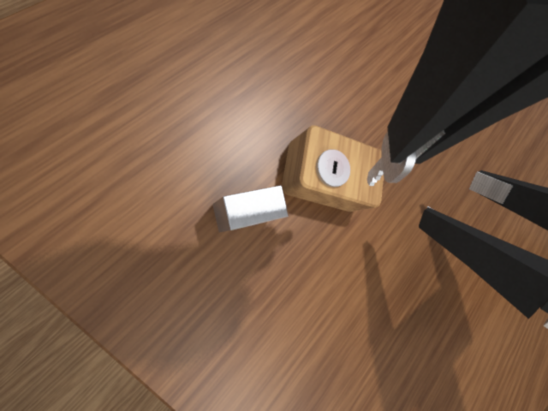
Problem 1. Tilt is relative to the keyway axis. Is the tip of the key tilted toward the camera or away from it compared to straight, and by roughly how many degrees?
Away from the camera, 15°
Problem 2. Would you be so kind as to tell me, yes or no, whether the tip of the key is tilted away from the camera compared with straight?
Yes
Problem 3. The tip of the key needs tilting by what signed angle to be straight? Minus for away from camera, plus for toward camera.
+15°
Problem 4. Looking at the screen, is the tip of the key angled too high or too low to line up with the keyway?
Too low
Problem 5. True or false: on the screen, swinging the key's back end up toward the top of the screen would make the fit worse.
True
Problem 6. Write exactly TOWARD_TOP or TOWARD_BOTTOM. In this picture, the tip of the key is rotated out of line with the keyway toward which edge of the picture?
TOWARD_BOTTOM
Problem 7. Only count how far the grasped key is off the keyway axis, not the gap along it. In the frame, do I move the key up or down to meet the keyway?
up
